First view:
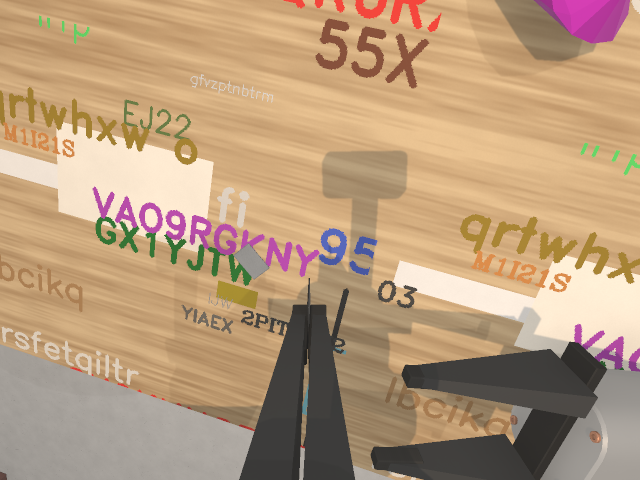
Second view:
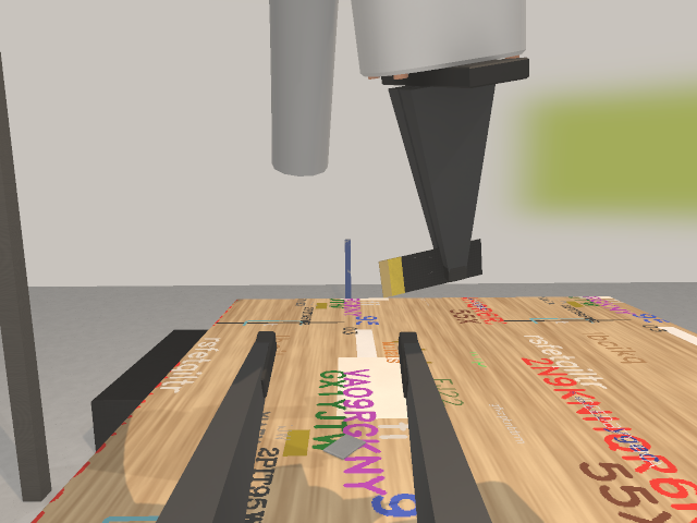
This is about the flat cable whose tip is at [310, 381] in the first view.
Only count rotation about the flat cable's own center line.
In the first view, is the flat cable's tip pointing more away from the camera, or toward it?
away
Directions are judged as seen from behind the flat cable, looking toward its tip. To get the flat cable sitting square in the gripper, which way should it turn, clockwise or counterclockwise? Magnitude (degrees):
0.0°
